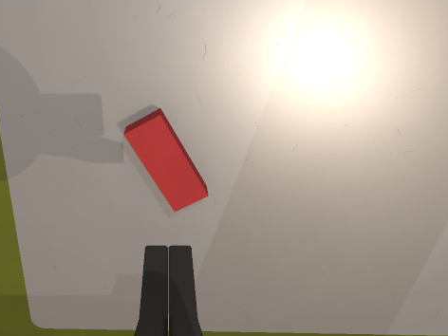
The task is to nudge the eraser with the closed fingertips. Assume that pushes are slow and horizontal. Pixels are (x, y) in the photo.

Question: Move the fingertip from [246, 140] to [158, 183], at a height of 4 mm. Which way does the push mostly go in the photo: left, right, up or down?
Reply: left

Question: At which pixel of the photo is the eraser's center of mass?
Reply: [167, 161]

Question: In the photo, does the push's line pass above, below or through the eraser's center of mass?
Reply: Below it

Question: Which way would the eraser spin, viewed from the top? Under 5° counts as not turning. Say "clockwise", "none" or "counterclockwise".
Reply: clockwise
